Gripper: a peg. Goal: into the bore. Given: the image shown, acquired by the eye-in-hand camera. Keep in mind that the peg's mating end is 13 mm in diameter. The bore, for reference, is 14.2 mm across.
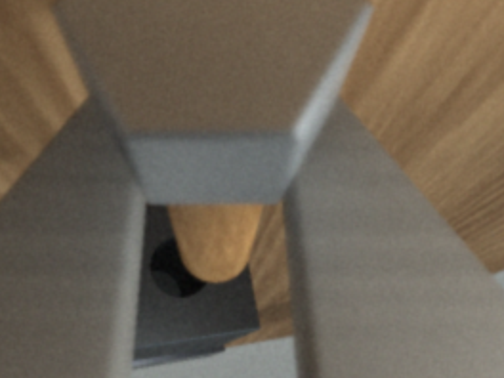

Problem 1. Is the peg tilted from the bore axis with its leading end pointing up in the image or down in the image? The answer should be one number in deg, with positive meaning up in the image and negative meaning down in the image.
+2

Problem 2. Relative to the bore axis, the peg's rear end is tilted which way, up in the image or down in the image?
down

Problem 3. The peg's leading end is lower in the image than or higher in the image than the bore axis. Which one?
lower

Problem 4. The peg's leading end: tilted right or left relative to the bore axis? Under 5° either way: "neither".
right

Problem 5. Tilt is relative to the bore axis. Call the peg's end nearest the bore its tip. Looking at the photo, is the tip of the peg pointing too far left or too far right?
It's pointing too far right.

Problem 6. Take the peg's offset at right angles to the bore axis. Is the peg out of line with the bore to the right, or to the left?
right

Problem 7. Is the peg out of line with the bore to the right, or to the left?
right
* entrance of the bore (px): [180, 266]
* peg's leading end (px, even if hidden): [215, 247]
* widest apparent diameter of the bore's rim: 62 px
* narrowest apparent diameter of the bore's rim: 60 px
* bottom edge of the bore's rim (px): [180, 297]
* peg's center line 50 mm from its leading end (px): [214, 169]
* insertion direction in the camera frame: [-0.21, 0.37, 0.91]
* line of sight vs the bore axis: 14°
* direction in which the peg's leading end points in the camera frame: [0.00, 0.34, 0.94]
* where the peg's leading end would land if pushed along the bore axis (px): [183, 281]
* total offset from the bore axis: 0.3 cm
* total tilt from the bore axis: 12°
